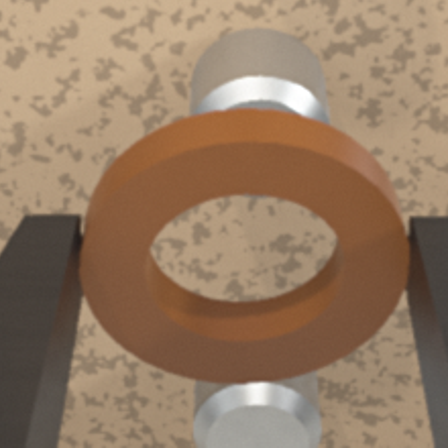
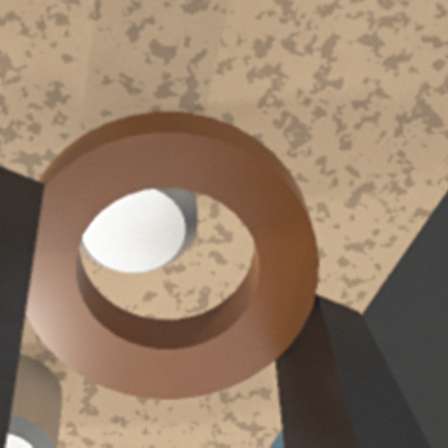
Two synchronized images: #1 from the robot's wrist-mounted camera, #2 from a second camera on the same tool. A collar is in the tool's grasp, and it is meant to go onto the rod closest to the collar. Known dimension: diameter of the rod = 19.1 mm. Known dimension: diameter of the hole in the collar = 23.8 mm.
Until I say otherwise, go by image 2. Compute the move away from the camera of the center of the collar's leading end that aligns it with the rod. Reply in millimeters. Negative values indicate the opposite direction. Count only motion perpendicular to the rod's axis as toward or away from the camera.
4.6
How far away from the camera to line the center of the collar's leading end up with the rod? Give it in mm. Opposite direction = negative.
4.6
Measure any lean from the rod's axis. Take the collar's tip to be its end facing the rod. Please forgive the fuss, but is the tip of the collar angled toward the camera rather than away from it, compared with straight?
No
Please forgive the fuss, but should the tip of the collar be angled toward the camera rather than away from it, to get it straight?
Yes
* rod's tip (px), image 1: [260, 148]
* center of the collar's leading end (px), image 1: [243, 232]
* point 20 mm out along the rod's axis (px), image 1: [263, 259]
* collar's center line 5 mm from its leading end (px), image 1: [244, 264]
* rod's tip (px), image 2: [133, 229]
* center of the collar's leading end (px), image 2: [166, 243]
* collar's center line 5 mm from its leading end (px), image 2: [167, 266]
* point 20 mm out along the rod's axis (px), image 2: [130, 334]
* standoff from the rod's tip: 8.5 mm
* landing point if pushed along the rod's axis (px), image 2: [165, 203]
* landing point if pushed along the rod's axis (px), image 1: [242, 187]
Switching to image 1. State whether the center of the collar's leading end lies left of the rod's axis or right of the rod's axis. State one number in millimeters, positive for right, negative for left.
-2.4
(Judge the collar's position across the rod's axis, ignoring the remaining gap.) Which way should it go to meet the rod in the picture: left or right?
Right
